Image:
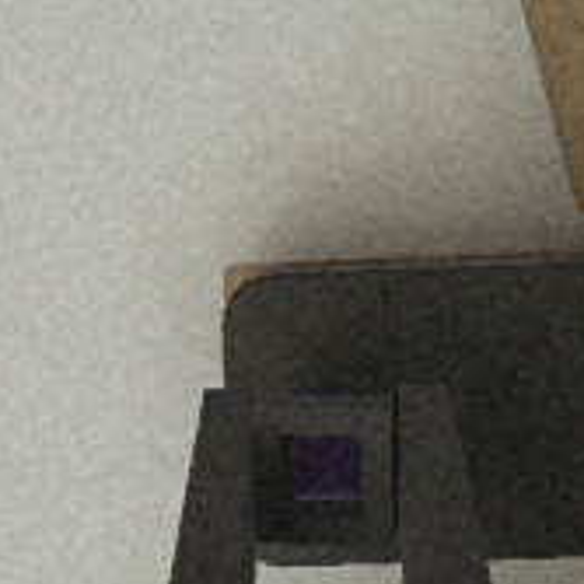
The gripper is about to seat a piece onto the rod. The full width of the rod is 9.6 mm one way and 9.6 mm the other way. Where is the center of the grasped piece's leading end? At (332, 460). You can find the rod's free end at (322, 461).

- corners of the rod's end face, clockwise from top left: (296, 437), (346, 436), (347, 484), (298, 486)
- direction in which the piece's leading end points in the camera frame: [0.18, -0.09, 0.98]
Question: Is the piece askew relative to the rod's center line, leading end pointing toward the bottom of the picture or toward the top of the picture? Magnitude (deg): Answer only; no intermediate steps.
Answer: 1° up
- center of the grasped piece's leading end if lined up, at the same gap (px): (322, 463)
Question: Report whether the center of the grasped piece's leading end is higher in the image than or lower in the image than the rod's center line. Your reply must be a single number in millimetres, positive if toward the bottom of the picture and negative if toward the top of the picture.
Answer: -0.4
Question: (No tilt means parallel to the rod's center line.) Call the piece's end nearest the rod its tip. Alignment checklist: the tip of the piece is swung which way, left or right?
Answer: right
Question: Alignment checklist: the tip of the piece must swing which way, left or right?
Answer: left
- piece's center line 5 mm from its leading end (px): (325, 470)
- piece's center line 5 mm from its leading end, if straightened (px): (332, 469)
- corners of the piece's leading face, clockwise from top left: (265, 394), (397, 395), (399, 528), (268, 524)
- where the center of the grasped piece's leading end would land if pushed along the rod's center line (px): (331, 458)
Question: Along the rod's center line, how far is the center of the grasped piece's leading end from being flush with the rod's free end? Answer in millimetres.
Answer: Hard to tell when looking along the axis: roughly 0 to 11 mm. A side view would settle it.
